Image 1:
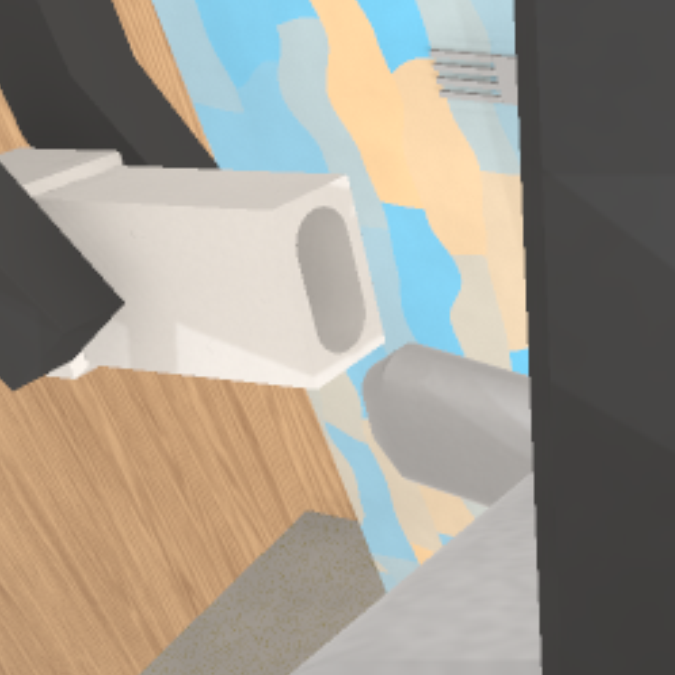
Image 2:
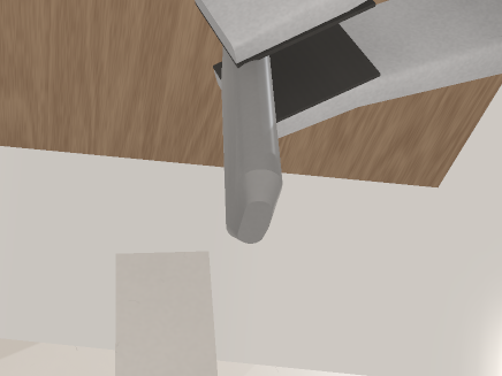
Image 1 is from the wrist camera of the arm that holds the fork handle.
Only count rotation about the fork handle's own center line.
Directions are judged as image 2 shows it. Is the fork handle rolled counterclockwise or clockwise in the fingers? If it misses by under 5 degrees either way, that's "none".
clockwise
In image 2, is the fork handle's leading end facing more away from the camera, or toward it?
toward
